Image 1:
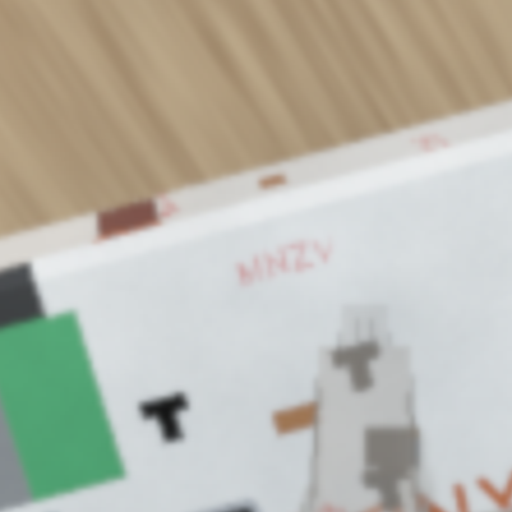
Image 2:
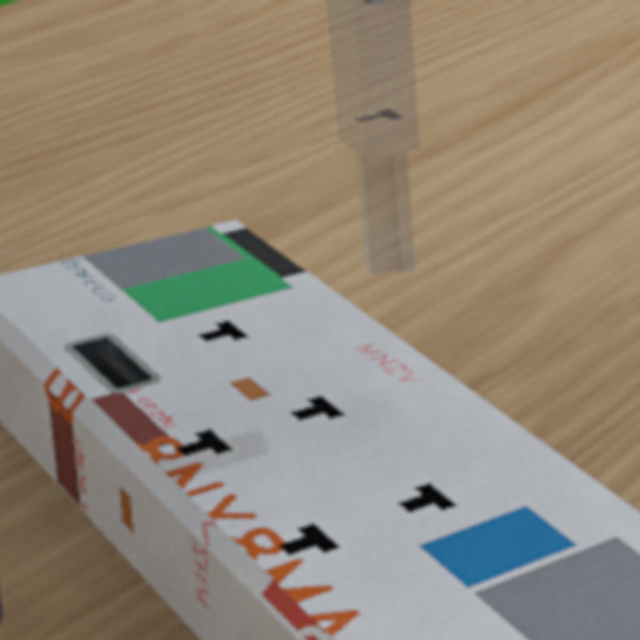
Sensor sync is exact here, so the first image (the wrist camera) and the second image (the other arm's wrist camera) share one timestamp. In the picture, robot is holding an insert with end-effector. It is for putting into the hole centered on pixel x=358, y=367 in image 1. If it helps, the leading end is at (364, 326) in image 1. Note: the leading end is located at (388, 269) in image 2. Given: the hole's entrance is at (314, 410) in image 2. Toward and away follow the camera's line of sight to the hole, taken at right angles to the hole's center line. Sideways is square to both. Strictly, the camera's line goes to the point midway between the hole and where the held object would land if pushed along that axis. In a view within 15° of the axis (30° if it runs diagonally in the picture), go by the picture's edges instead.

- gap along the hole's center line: 15.9 mm
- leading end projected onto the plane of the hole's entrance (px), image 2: (383, 391)
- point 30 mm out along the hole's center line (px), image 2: (316, 163)
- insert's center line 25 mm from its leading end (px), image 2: (370, 39)
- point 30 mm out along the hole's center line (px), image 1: (402, 459)
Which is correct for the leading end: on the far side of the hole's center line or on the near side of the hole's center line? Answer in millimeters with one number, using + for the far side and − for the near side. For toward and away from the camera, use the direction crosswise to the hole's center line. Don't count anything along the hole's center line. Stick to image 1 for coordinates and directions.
-9.1
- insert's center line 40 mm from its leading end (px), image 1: (364, 490)
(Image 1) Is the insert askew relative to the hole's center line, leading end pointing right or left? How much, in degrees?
right, 9°
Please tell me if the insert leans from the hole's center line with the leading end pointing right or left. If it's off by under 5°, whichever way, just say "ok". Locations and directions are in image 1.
right
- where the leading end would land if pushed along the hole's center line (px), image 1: (343, 285)
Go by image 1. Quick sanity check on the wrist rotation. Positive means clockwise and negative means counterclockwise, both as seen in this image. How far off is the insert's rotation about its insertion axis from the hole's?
13°
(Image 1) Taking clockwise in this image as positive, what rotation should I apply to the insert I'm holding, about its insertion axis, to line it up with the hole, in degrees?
-13°
